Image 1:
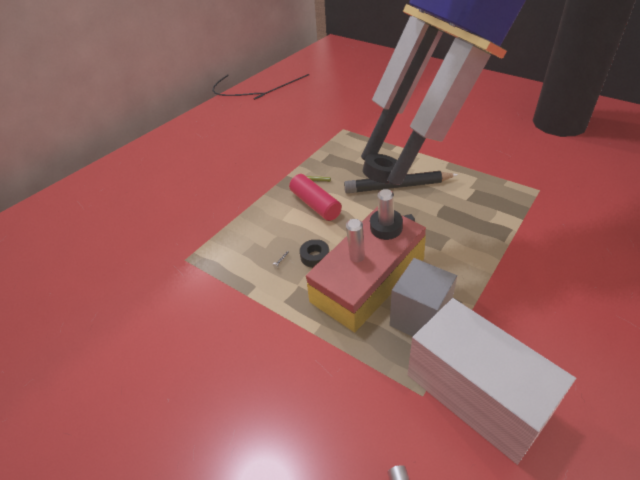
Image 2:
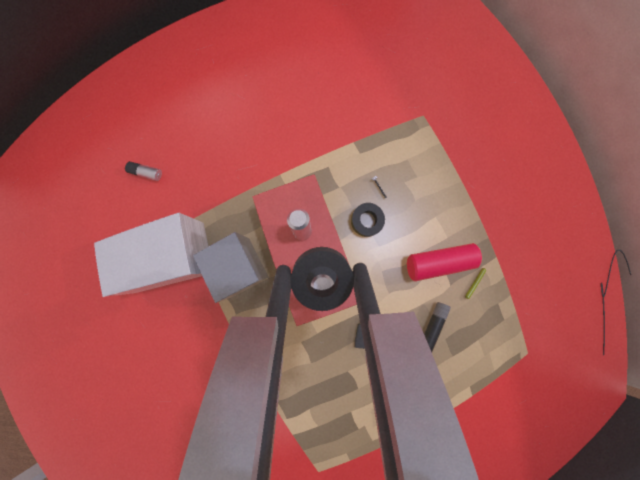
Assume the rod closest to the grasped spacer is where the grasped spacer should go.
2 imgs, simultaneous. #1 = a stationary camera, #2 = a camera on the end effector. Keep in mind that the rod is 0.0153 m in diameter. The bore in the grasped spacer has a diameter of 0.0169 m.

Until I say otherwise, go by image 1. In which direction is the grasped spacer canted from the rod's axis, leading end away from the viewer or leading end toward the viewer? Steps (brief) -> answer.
Leading end at (380, 173)
10 mm back along its center line: (383, 164)
If it were straight, that would be at (380, 165)
The difference has a component of 1.5 px away from the viewer
At about 0.72 px/mm, that's 1.5 / 0.72 = 2.1 mm
Its back end leans asin(2.1 / 10) = 12° that way, so its leading end points toward the viewer
Final answer: toward
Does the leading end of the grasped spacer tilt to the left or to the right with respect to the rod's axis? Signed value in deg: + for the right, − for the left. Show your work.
Leading end at (380, 173)
10 mm back along its center line: (383, 164)
If it were straight, that would be at (380, 165)
The difference has a component of 2.9 px to the right
At about 1.15 px/mm, that's 2.9 / 1.15 = 2.5 mm
Its back end leans asin(2.5 / 10) = 14° that way, so its leading end points to the left
Final answer: -14
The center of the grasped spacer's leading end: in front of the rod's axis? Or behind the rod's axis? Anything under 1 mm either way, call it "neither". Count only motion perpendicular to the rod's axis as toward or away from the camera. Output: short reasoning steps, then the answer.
Leading end at (380, 173), rod at (385, 193)
Gap along the axis ≈ 26.6 mm
Pushed straight on, it lands at (381, 195)
Its miss has a component of 2.5 px toward the viewer
Scale that way ≈ 0.72 px/mm
Offset = 2.5 / 0.72 = 3.5 mm
Final answer: in front
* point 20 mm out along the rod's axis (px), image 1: (385, 176)
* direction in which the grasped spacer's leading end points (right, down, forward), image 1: [-0.17, 0.80, 0.58]
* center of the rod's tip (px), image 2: (322, 285)
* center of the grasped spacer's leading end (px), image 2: (321, 275)
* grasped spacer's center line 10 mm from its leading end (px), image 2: (322, 281)
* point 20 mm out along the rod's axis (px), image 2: (322, 285)
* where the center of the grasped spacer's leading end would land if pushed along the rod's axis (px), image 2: (321, 277)
